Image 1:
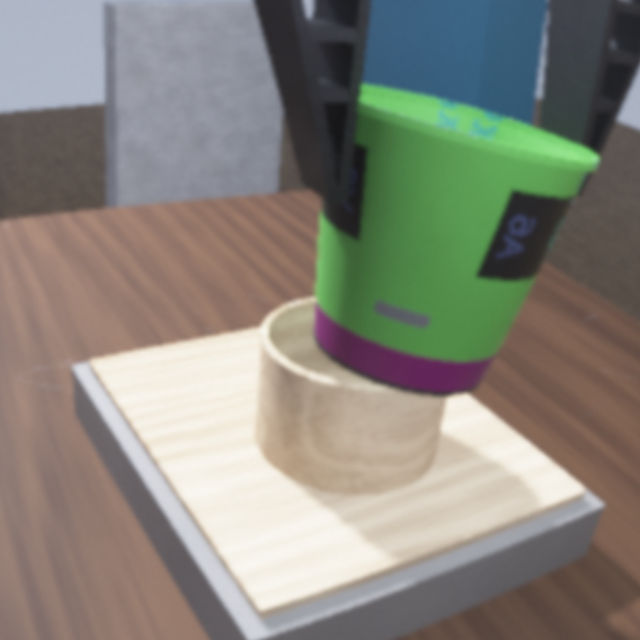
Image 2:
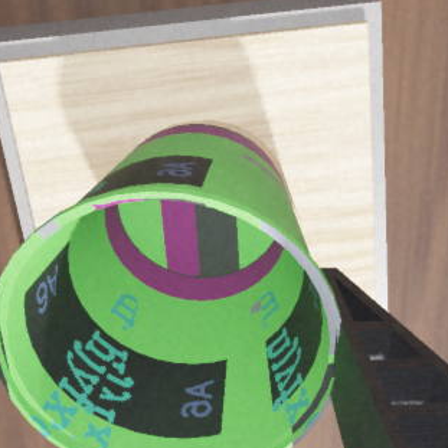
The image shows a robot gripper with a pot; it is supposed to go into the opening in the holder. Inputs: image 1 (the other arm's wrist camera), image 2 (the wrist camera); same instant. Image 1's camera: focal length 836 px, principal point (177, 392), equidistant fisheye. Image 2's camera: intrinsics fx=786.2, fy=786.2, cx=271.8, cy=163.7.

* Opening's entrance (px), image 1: (359, 337)
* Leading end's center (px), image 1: (398, 353)
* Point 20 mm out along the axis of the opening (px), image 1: (368, 268)
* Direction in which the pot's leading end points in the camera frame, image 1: [-0.15, 0.87, 0.47]
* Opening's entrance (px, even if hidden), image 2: (207, 253)
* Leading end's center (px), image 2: (200, 204)
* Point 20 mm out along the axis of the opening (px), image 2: (212, 293)
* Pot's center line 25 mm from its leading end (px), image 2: (189, 254)
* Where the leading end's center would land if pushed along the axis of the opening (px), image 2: (200, 197)
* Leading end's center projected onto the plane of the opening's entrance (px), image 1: (396, 366)
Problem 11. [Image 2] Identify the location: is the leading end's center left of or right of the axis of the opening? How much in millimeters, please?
0.5 mm left
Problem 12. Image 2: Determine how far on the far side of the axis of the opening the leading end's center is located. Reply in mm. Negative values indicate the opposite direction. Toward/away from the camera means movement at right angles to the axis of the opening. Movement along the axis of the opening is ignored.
-16.6
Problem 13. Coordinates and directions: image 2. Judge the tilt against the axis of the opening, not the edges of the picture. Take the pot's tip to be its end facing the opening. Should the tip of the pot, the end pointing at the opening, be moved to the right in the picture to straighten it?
No
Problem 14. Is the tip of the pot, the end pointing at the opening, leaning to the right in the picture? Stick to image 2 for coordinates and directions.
Yes
